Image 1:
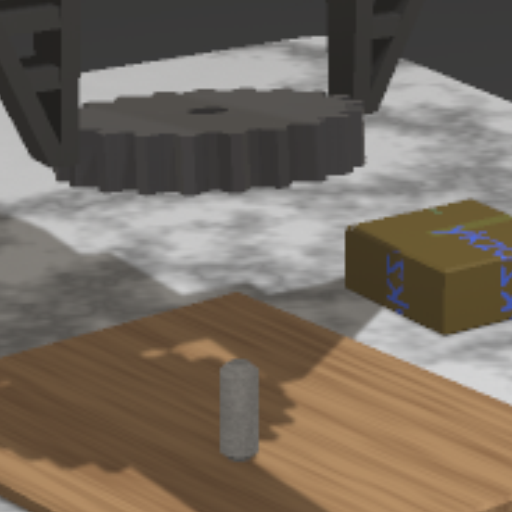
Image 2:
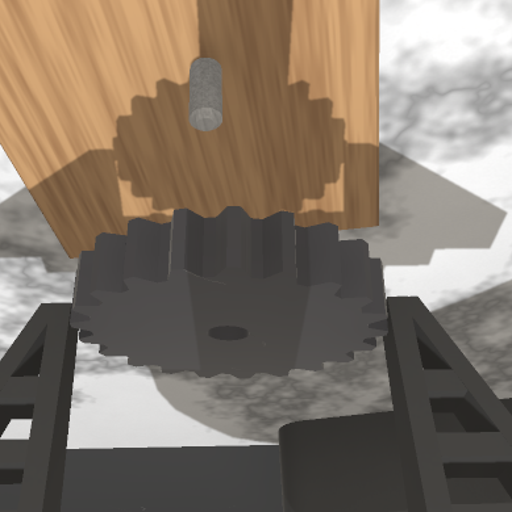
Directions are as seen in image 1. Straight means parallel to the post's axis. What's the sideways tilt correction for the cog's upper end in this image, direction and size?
Right, 2°
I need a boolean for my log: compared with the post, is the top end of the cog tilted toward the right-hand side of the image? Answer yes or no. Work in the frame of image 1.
no
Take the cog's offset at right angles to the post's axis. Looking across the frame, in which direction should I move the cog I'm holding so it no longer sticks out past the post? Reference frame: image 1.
To the right.
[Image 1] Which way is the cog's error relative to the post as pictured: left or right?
Left
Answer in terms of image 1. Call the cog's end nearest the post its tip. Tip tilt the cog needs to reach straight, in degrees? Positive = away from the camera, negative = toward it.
+8°
